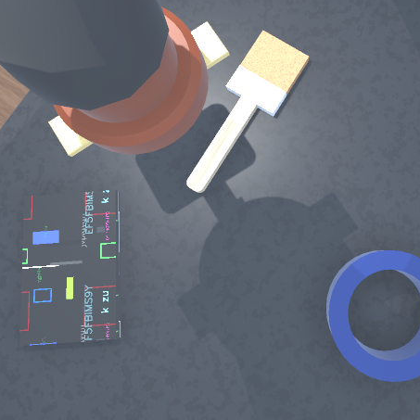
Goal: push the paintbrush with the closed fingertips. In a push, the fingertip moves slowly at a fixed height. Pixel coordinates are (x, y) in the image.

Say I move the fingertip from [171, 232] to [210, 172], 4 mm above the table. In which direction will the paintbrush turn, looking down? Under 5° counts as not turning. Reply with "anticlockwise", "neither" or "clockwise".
neither
